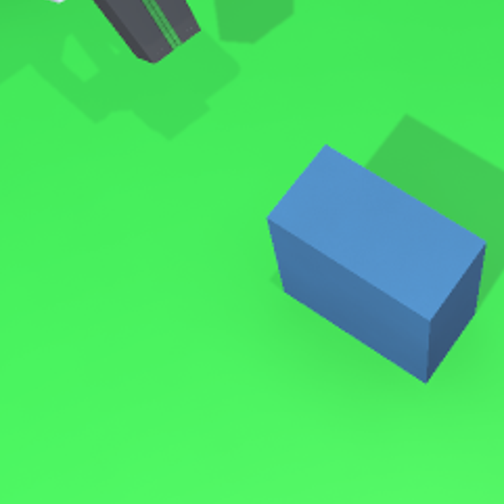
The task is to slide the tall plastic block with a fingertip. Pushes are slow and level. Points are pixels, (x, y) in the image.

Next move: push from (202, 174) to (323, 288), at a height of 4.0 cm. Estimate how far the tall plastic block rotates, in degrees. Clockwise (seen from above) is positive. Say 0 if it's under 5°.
-20
